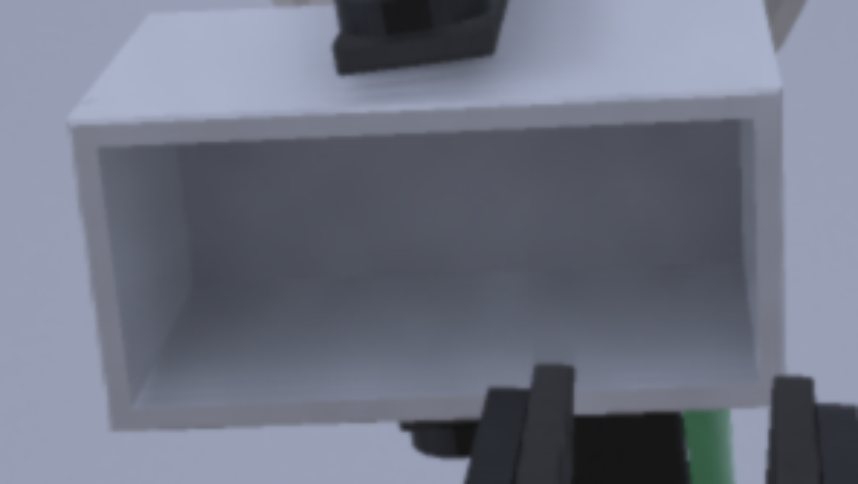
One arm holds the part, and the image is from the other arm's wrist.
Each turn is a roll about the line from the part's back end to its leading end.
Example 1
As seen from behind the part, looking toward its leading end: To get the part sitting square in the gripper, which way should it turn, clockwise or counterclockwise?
clockwise
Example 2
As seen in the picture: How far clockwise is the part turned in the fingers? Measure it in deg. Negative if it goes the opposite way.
5
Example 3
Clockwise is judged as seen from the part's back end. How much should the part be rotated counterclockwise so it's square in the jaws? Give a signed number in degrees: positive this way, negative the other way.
-5
